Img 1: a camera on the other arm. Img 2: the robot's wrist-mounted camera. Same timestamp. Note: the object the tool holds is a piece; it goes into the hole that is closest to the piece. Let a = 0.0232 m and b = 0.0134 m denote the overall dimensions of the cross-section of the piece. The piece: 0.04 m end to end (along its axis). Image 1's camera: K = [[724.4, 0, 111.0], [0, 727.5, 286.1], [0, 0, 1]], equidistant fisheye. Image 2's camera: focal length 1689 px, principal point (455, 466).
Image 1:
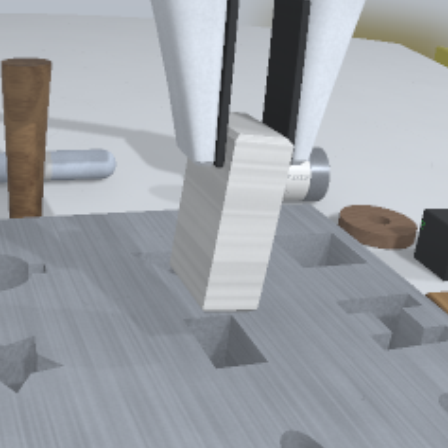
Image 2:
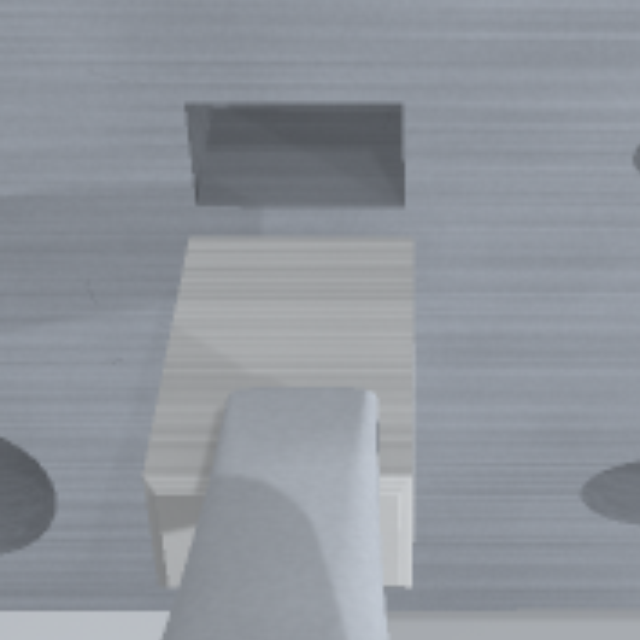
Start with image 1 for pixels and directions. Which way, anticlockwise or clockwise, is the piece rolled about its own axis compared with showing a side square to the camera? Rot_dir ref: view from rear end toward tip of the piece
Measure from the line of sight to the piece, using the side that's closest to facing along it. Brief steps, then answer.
Across its tip, its midline runs from (189, 290) to (231, 290)
Square to the camera, that would run from (187, 285) to (233, 295)
So it's rolled about 26° anticlockwise
Answer: anticlockwise
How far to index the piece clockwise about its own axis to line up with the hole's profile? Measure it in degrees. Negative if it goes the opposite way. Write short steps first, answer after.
Across its tip, its midline runs from (189, 290) to (231, 290)
Matched to the hole, that would run from (189, 290) to (231, 290)
So it's rolled about 0°
Answer: 0
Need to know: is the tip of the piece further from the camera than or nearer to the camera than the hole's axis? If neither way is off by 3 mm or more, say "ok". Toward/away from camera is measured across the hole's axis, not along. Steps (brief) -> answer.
Image 1: tip at (210, 290), hole at (224, 339)
Image 2: tip at (305, 284), hole at (297, 156)
Let g be the gap along the axis, d the offset away from image 1's camera, and s the offset to the right in image 1
s ≈ -4.8 mm
In image 1 it looks 11.0 mm out along the axis: 0.86 g + 0.51 d + 0.01 s = 11.0
In image 2 it looks 2.1 mm across the axis (right is positive): -0.95 d + 0.3 s = 2.1
Solving: g = 15.1 mm, d = -3.7 mm
Answer: nearer
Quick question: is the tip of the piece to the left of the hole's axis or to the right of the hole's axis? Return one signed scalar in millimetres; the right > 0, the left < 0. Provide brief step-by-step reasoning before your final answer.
Tip at (210, 290), hole at (224, 339)
Gap along the axis ≈ 15.0 mm
Pushed straight in, it lands at (203, 345)
Its miss has a component of 19.4 px to the left
Scale that way ≈ 4.03 px/mm
Offset = 19.4 / 4.03 = 4.8 mm
Answer: -4.8
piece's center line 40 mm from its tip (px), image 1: (242, 124)
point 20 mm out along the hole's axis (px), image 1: (233, 267)
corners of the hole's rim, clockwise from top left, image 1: (183, 319), (231, 314), (268, 362), (215, 368)
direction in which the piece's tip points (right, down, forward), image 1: [-0.13, 0.89, 0.44]
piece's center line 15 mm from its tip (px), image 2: (297, 368)
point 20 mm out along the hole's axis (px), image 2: (286, 269)
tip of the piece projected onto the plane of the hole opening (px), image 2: (312, 200)
